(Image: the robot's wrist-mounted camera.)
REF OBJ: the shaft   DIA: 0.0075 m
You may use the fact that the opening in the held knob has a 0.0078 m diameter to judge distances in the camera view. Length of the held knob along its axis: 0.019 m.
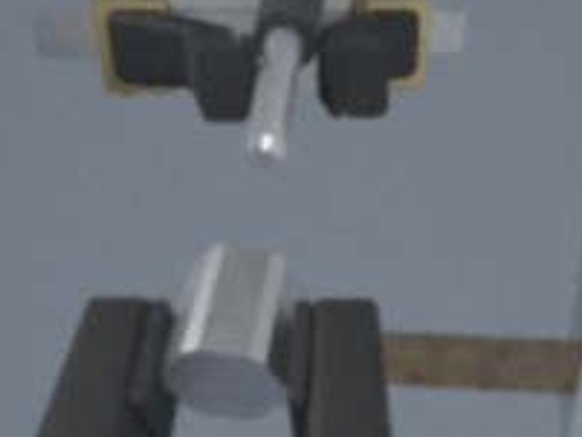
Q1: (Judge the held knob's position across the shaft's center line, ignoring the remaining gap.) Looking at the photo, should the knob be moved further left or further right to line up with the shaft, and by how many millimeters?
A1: Further left, 1 mm
